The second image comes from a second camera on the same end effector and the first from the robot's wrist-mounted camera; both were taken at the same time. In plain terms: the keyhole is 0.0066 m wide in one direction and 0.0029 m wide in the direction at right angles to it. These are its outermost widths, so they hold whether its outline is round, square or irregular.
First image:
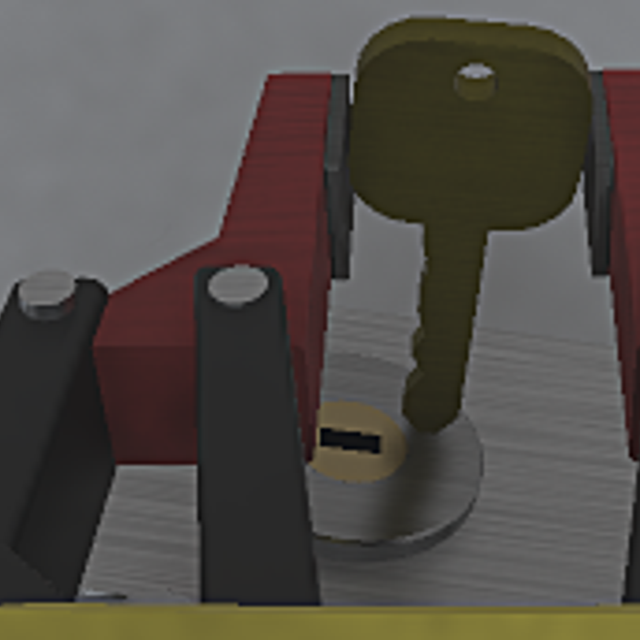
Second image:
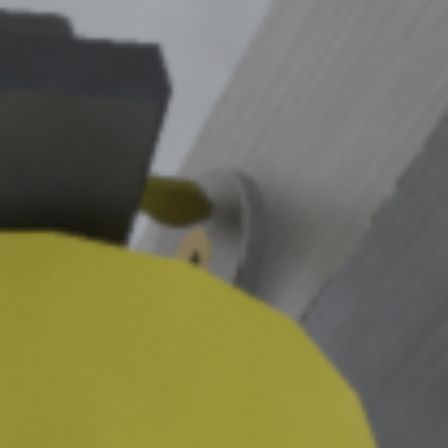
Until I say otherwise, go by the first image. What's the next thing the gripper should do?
Tilt the held key's rear end 4 deg right and 6 deg away from the camera, pivoting on its tip. Move the held key 7.6 mm left and 4.8 mm towards the camera. Then push it straight in.
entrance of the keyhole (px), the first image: (350, 441)
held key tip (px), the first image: (427, 425)
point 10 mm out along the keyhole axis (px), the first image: (365, 371)
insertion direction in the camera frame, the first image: [-0.13, 0.74, 0.66]
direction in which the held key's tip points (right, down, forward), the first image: [-0.04, 0.69, 0.72]
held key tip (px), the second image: (209, 208)
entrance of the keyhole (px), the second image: (187, 273)
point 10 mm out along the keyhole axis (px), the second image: (116, 255)
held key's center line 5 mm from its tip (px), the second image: (172, 203)
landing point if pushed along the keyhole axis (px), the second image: (211, 208)
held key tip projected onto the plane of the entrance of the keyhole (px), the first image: (426, 427)
